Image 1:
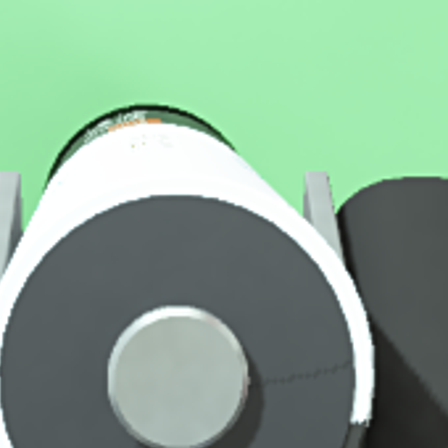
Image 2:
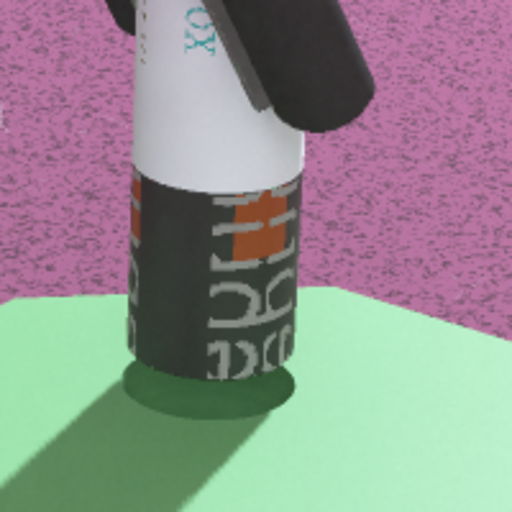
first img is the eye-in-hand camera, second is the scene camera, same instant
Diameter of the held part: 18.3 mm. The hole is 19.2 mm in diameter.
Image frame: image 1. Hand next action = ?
It's lined up and straight, so push it straight in.
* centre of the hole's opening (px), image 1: (148, 211)
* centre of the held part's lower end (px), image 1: (150, 216)
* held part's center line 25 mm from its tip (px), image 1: (156, 256)
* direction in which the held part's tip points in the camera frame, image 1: [-0.03, 0.09, 1.00]
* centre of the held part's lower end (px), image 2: (210, 346)
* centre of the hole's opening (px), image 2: (208, 381)
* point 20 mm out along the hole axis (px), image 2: (215, 214)
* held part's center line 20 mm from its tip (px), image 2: (217, 177)
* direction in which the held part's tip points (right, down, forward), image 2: [-0.06, 0.92, 0.39]
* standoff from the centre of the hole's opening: 4.2 mm
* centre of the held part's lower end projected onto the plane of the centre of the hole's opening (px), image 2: (208, 381)
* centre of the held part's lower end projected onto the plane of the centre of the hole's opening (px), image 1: (149, 211)

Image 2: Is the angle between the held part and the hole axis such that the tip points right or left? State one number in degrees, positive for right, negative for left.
0.2
